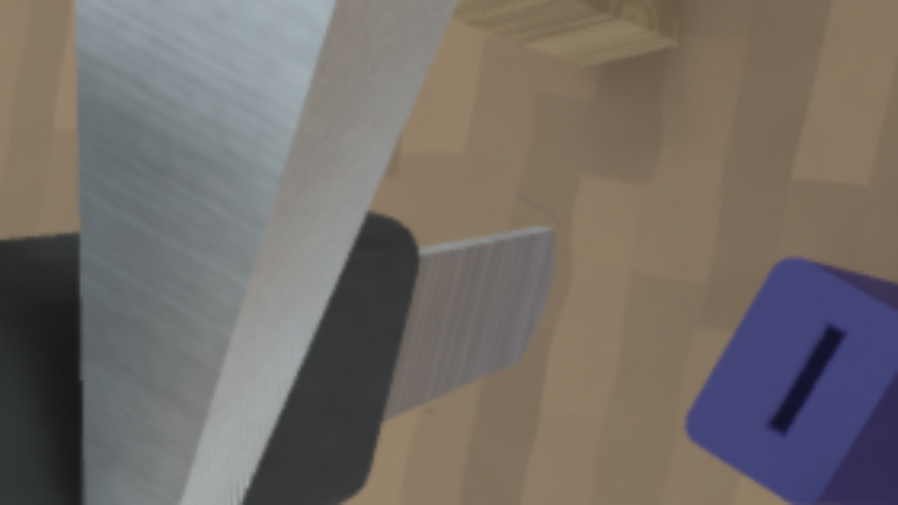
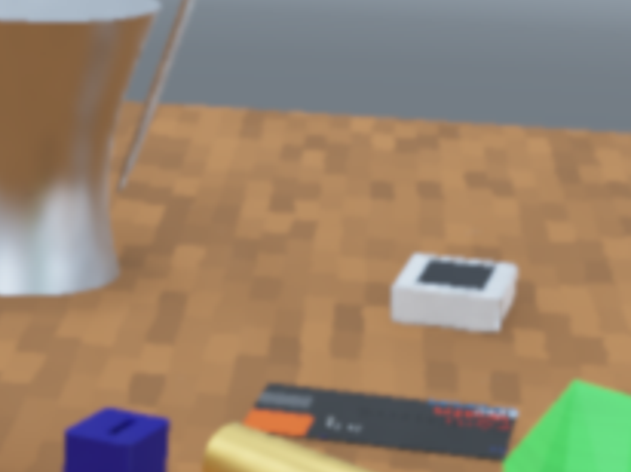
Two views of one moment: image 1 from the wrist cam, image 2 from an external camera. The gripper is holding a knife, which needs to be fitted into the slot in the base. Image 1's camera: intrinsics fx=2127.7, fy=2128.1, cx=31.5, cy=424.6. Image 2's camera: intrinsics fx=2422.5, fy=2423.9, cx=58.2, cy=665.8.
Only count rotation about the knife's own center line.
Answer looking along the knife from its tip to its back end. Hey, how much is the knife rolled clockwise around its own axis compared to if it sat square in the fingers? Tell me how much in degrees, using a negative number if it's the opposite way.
+14
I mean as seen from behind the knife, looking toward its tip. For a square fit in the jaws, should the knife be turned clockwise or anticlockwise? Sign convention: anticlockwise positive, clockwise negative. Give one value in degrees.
-14
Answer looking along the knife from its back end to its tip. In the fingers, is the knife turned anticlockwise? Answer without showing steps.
yes
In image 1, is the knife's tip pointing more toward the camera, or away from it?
away
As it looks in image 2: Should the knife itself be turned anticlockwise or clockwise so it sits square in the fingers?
clockwise
